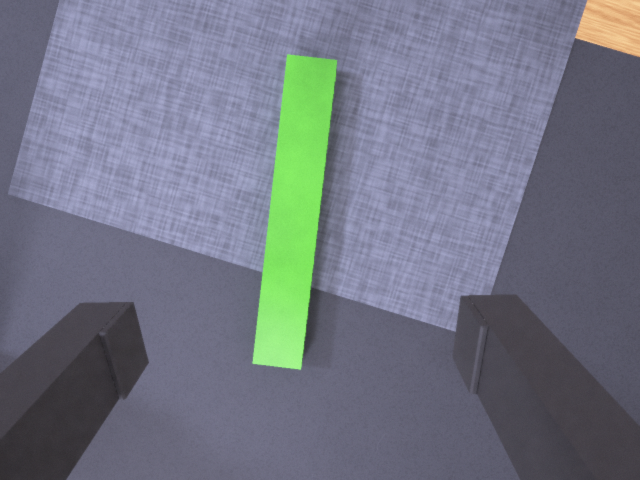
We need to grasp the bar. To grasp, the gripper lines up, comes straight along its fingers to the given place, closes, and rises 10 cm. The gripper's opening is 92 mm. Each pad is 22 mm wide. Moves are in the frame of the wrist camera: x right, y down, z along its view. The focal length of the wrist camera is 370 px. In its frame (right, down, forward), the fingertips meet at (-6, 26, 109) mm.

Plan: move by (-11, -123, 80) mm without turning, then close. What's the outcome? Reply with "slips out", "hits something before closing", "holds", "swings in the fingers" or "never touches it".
never touches it

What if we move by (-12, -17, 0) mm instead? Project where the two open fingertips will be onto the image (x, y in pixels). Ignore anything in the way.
(101, 275) and (414, 269)

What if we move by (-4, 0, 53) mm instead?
(191, 302) and (402, 298)

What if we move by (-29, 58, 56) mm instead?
(138, 431) and (344, 428)

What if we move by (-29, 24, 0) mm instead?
(44, 415) and (356, 410)
